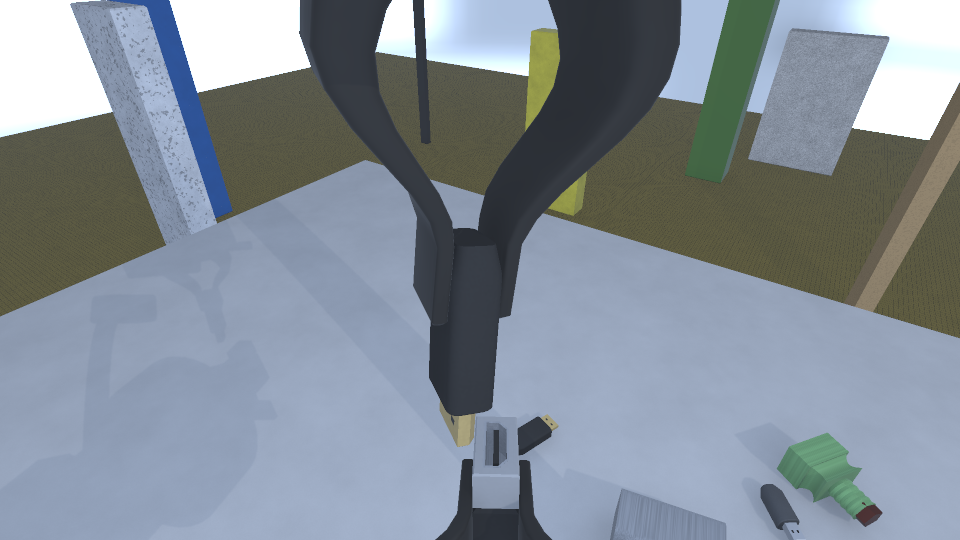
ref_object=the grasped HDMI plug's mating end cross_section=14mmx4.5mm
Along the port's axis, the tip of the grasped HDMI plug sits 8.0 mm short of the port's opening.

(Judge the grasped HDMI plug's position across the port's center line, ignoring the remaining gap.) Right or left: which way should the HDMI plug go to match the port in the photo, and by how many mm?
Right, 9.0 mm
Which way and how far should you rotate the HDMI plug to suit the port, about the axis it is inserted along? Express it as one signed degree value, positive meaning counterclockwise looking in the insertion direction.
-22°
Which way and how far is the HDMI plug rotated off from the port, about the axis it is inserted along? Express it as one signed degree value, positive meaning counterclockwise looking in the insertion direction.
+22°
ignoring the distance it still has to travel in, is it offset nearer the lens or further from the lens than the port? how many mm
nearer the lens, 3.5 mm
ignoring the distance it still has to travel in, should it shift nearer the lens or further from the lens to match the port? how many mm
further from the lens, 3.5 mm
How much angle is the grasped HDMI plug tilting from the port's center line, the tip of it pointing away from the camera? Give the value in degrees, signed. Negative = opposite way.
-5
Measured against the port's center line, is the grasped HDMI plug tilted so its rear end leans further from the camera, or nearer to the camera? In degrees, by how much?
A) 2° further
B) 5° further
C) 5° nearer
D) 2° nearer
B
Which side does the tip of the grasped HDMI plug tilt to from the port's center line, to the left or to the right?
left
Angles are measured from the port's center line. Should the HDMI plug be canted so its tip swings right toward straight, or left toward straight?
Right
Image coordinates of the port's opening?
[496, 443]
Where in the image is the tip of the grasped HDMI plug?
[457, 427]
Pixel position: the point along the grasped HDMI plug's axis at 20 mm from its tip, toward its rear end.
[461, 347]
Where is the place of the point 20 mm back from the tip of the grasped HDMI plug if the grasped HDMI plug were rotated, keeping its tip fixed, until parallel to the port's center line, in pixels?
[455, 351]
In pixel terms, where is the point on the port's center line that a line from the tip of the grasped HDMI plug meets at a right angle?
[496, 416]
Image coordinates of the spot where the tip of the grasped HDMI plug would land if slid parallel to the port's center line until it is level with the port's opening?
[458, 454]
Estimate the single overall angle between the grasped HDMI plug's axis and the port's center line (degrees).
6
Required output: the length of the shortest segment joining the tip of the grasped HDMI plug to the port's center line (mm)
9.7
